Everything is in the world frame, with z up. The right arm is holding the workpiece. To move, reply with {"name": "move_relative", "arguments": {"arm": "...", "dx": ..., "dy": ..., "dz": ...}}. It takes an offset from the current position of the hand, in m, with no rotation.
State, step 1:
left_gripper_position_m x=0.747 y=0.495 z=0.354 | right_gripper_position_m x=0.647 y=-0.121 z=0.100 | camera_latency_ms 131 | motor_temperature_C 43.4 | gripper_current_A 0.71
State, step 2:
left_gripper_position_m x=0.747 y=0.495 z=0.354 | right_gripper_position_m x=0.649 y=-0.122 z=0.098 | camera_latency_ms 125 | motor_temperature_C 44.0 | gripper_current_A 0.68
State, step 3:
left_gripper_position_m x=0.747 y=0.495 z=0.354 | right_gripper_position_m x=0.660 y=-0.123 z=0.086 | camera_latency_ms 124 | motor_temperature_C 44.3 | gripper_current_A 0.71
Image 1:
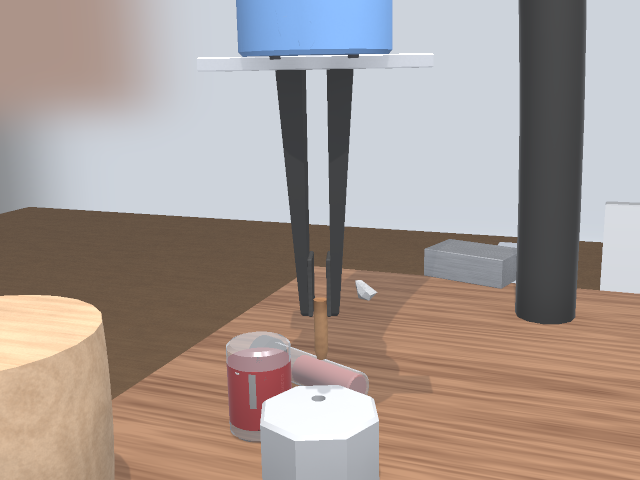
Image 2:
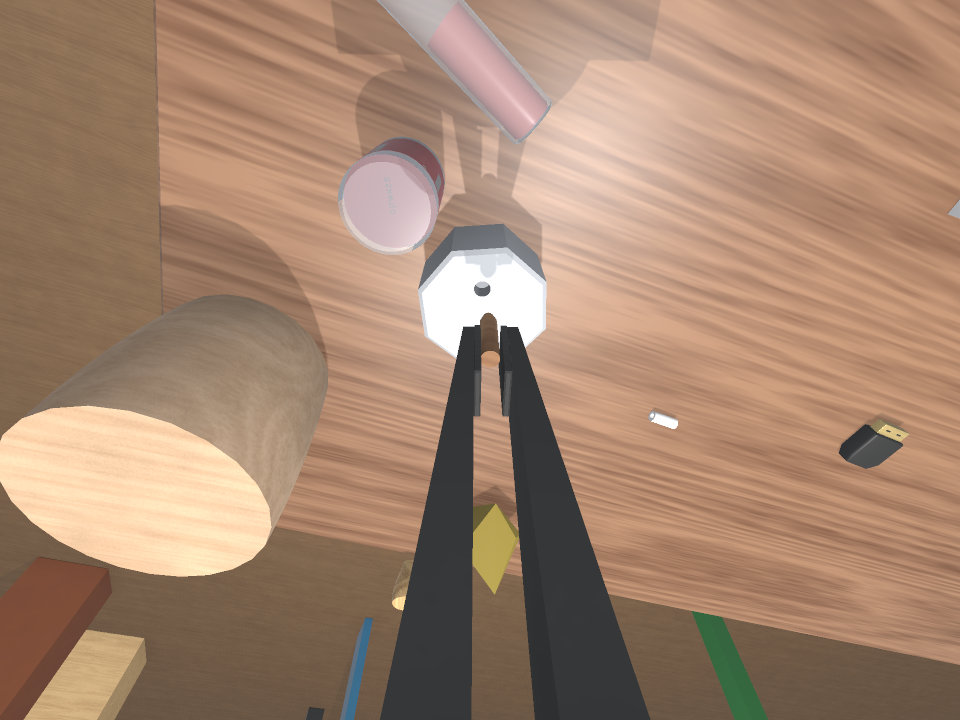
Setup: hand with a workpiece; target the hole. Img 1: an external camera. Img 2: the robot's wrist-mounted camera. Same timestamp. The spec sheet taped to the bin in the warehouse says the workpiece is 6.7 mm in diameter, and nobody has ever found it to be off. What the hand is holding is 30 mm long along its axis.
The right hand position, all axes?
x=0.660 y=-0.123 z=0.086
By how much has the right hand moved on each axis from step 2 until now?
x=0.011 y=-0.001 z=-0.012
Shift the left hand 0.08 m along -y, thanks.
{"name": "move_relative", "arguments": {"arm": "left", "dx": 0.000, "dy": -0.080, "dz": 0.000}}
